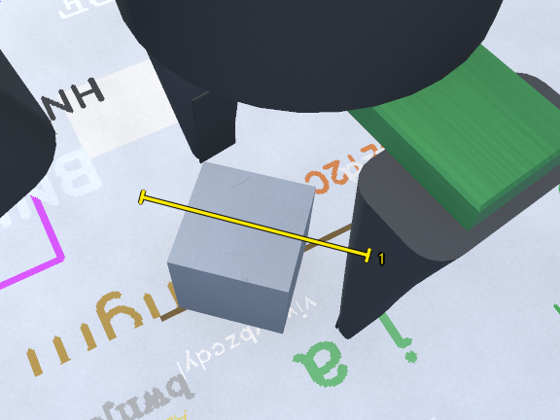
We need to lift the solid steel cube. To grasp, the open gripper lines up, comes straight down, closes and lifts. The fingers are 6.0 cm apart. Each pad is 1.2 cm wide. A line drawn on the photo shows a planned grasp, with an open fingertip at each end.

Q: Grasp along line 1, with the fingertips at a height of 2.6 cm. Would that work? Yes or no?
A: Yes
